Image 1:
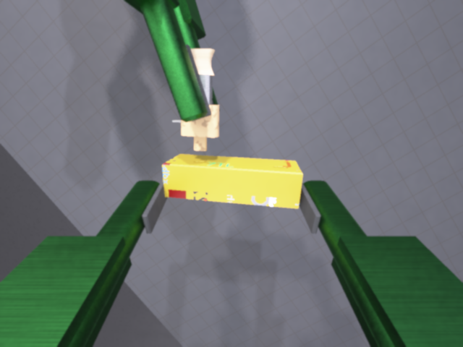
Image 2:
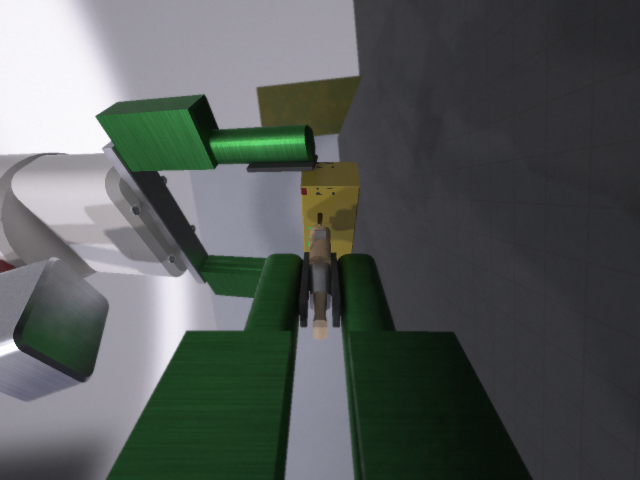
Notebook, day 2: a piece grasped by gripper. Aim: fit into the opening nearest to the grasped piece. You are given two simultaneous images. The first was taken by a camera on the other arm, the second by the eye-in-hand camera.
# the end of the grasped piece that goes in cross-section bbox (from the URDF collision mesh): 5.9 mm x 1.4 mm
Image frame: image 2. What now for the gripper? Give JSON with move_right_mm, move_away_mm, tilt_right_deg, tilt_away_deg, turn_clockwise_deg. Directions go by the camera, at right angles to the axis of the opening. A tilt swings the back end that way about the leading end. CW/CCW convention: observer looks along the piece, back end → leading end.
{"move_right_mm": 0.0, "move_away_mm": 0.0, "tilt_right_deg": 0, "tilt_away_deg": -1, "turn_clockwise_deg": 0}
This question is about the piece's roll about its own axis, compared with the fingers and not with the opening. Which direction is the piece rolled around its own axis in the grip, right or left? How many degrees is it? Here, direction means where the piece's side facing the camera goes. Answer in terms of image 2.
0 degrees
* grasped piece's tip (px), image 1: [200, 150]
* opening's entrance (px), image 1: [200, 162]
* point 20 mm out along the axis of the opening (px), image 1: [199, 118]
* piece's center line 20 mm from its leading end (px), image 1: [199, 104]
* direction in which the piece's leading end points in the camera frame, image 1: [-0.04, 0.95, 0.31]
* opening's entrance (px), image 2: [320, 219]
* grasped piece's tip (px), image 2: [320, 229]
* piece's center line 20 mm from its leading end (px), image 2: [320, 271]
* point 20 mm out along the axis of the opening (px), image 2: [320, 258]
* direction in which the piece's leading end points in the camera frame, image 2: [0.00, -0.74, 0.68]
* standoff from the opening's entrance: 5.5 mm
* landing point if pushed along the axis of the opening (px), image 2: [320, 219]
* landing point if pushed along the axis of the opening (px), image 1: [200, 162]
